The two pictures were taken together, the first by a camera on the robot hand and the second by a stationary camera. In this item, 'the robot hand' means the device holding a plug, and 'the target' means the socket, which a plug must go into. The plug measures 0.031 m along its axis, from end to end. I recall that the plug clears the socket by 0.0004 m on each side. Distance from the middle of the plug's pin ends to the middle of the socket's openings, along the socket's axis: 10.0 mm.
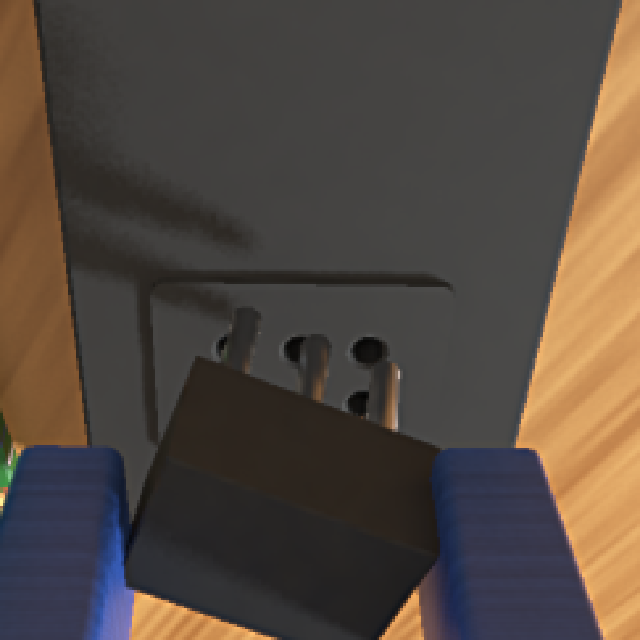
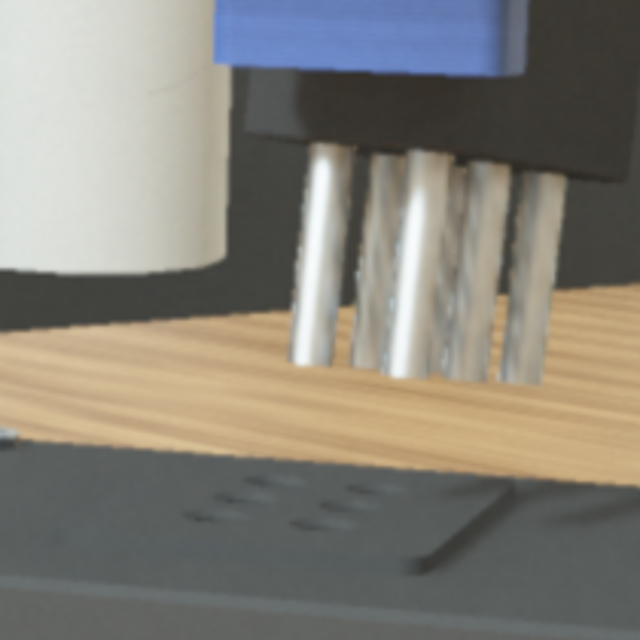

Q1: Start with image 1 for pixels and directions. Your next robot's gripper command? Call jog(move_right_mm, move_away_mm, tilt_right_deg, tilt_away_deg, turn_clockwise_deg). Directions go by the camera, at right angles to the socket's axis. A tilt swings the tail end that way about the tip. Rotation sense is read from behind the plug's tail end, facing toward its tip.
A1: jog(-0.5, 8.4, 6, 3, -20)
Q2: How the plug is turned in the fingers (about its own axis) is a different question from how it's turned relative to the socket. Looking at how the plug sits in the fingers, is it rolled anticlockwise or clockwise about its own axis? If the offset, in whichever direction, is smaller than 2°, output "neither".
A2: Clockwise
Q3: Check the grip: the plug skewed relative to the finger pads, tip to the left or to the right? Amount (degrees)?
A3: Right, 6.5°
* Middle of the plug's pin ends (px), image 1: (302, 374)
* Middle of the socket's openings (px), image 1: (298, 379)
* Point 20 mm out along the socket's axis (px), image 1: (301, 494)
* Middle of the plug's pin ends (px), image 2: (416, 374)
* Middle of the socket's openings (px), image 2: (298, 501)
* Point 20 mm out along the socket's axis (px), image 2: (308, 227)
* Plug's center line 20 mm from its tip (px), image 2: (448, 92)
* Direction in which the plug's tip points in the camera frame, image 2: [-0.11, 0.98, 0.14]
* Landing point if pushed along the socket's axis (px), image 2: (411, 510)
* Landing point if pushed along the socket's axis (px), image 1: (300, 320)
